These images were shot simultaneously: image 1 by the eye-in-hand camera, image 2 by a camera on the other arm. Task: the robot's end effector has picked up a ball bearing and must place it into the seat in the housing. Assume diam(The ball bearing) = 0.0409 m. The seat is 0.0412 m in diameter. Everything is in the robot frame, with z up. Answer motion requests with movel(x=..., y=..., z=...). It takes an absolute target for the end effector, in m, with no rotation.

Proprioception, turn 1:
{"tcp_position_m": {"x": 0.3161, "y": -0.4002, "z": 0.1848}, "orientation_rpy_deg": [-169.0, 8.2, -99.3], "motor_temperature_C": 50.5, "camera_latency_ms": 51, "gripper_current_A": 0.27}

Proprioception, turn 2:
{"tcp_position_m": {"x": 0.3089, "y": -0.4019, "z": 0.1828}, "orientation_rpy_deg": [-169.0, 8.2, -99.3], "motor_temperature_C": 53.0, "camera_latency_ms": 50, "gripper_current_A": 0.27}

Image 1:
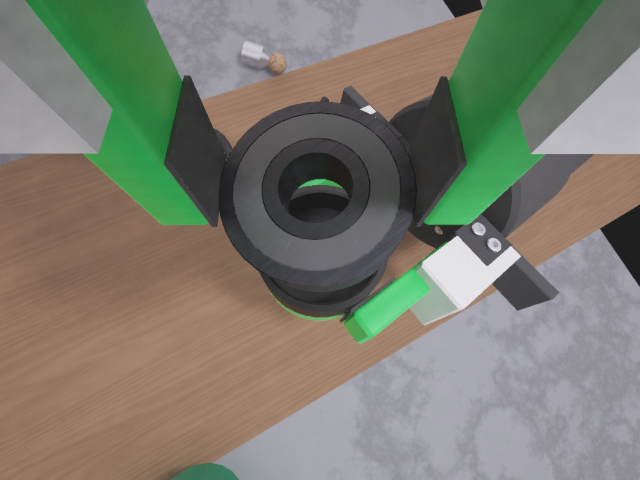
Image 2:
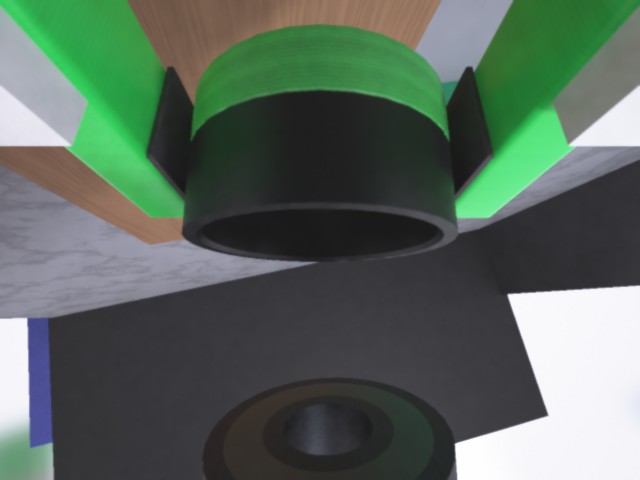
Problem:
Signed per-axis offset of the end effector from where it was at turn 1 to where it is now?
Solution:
{"x": -0.0072, "y": -0.0017, "z": -0.0020}
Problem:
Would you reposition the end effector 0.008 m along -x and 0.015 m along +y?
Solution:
movel(x=0.3009, y=-0.3869, z=0.1828)
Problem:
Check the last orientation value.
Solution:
[-169.0, 8.2, -99.3]
